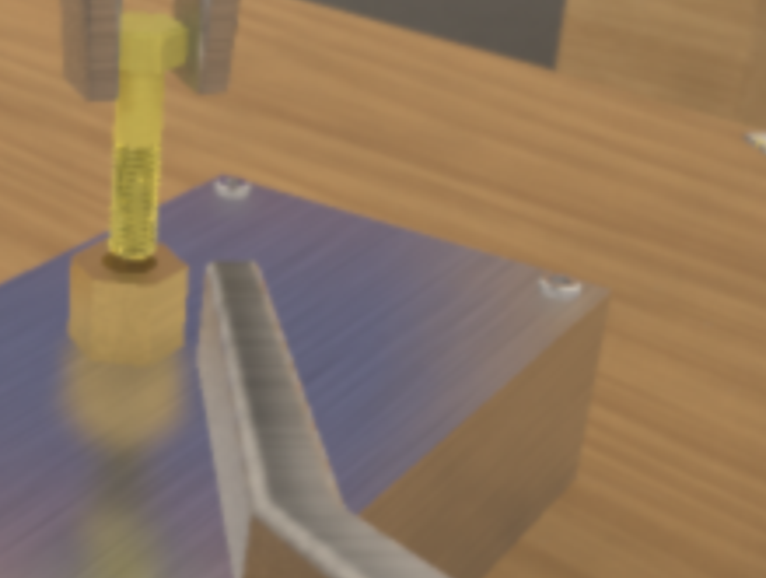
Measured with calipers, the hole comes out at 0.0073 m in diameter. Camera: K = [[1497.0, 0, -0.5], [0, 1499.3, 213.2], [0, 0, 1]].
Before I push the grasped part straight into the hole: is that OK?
Yes. It's lined up and straight, so slide it straight in.
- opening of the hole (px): x=129, y=261
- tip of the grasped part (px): x=131, y=249
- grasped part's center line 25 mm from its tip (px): x=141, y=60
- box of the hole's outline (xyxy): [100, 249, 158, 273]
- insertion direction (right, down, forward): [-0.01, 0.92, 0.39]
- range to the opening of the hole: 19.2 cm
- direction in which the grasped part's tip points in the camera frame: [-0.01, 0.92, 0.40]
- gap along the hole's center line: 1.8 mm
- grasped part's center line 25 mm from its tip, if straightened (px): x=141, y=60
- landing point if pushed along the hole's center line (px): x=131, y=261
